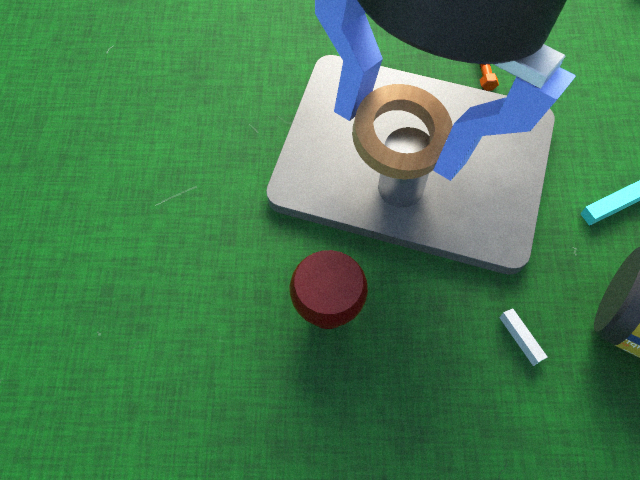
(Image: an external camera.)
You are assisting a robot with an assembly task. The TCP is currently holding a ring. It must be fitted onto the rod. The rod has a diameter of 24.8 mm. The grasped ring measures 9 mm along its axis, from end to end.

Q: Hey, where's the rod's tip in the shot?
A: [409, 148]
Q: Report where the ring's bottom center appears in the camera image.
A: [400, 136]
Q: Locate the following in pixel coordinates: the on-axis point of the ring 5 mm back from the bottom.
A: [402, 130]
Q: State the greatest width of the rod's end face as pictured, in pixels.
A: 51 px
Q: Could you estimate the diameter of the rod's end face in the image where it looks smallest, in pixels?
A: 42 px
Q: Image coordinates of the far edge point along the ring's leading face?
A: [408, 96]
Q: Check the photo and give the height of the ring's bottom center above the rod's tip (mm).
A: 5 mm
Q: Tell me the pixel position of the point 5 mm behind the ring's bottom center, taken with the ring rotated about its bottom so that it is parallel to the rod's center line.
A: [401, 130]
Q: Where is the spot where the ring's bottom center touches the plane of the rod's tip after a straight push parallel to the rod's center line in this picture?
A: [399, 141]
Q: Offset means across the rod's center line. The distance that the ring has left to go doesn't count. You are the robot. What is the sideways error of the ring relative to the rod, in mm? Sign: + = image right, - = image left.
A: -6 mm
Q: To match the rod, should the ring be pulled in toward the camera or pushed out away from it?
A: Pulled in
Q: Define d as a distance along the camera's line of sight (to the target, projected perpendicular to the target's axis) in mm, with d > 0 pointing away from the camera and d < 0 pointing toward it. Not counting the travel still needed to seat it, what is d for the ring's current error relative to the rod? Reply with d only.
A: 3
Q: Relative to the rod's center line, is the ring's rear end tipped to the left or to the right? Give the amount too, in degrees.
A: Right, 6°
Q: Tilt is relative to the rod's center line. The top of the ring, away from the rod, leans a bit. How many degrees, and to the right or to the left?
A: 6° to the right
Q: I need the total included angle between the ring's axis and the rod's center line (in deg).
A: 7°
